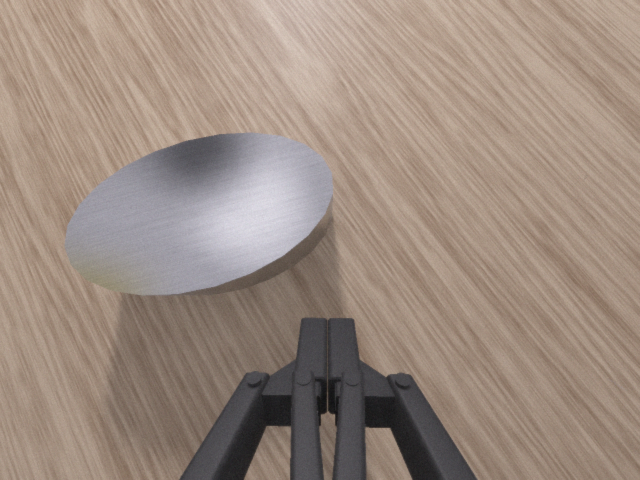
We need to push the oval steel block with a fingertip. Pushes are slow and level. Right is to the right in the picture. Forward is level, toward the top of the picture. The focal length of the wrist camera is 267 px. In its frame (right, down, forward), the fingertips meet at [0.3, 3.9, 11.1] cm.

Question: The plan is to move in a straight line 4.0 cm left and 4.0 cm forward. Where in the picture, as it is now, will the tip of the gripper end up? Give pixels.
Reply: [237, 240]

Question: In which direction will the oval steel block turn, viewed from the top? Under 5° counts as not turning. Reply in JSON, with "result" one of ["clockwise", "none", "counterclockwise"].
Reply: {"result": "none"}

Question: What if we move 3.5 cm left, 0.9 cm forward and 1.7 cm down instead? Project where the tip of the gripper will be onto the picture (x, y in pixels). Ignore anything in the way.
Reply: [256, 308]

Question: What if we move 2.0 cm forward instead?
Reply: [327, 285]
